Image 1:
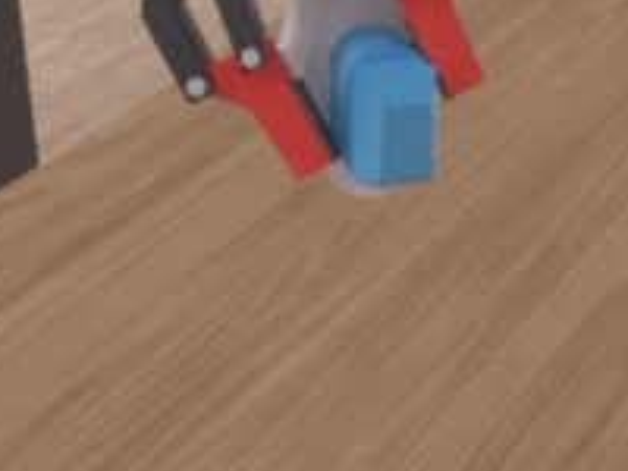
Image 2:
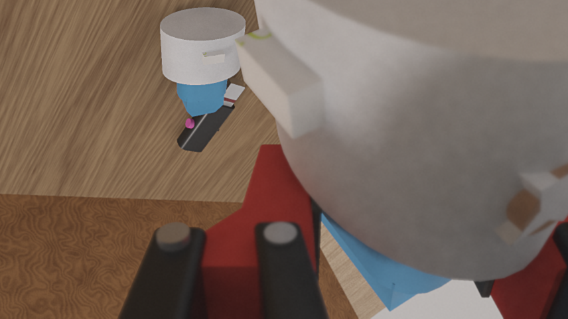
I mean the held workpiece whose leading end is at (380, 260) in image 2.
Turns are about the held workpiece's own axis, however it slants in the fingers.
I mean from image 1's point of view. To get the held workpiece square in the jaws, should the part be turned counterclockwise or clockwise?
Counterclockwise
